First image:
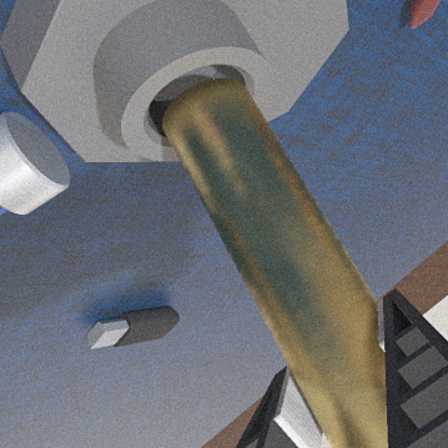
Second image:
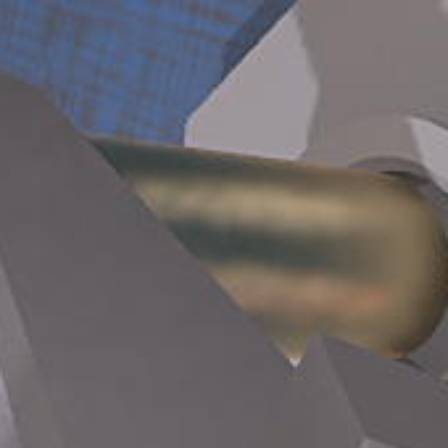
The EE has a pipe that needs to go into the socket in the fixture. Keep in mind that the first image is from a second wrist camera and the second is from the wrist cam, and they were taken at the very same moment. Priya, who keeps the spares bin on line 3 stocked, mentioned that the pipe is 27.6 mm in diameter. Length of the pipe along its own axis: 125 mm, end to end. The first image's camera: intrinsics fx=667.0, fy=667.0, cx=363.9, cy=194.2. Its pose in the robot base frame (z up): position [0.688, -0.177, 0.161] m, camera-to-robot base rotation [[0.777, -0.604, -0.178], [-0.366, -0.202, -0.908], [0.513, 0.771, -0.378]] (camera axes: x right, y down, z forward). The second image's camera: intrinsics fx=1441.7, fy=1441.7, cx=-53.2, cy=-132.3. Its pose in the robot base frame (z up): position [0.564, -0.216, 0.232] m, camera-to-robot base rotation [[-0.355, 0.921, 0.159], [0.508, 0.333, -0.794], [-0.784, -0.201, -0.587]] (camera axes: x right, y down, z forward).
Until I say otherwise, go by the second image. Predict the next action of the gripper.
Move the pipe 1.4 mm down in the image and 2.4 mm toward the camera. Then guide it straight in.
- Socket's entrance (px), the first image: (201, 107)
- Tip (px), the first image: (207, 111)
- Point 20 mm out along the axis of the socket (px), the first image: (230, 158)
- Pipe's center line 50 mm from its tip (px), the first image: (283, 245)
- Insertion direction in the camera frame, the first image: [-0.51, -0.77, 0.38]
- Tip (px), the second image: (371, 264)
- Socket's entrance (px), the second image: (386, 274)
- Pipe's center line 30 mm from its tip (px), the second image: (240, 255)
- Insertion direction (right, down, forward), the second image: [0.78, 0.20, 0.59]
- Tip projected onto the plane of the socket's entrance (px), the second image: (372, 264)
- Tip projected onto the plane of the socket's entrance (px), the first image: (206, 110)
